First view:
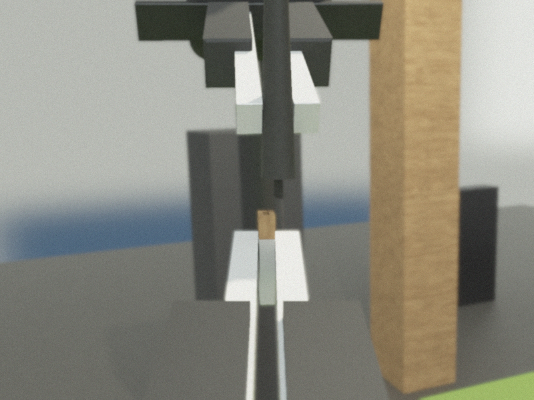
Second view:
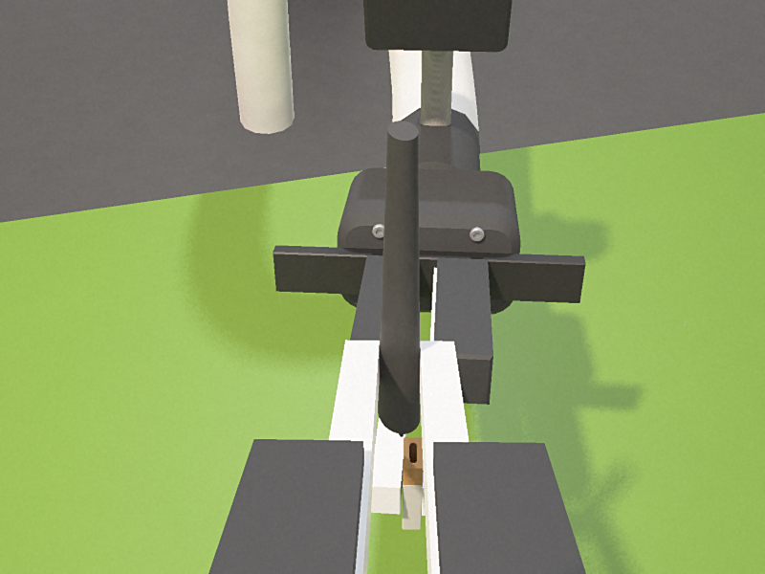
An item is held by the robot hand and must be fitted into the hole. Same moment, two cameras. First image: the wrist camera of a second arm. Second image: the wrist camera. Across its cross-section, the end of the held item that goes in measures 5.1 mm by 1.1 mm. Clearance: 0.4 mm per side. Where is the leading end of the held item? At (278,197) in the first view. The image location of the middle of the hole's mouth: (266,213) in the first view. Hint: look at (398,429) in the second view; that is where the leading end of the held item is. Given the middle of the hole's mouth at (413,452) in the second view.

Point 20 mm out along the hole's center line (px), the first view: (265,145)
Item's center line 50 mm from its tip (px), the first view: (276,19)
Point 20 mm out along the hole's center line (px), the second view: (414,398)
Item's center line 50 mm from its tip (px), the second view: (400,269)
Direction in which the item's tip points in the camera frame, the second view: [0.01, 0.74, 0.68]
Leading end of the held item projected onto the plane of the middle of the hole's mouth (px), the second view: (398,442)
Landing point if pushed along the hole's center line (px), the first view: (278,214)
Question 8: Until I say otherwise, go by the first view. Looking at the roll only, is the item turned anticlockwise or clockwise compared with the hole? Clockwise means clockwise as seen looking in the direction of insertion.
Anticlockwise
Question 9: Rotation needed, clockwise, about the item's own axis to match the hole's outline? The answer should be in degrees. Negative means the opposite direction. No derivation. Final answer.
20
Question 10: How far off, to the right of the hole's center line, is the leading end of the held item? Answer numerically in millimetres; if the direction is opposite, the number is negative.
4
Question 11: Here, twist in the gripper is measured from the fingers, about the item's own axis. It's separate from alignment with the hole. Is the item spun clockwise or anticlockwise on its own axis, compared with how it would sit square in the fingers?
Anticlockwise
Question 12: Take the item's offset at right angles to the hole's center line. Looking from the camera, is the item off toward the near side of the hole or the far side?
Near side
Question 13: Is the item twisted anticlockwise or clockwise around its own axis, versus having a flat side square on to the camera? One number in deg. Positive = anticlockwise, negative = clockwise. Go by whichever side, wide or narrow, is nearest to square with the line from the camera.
24
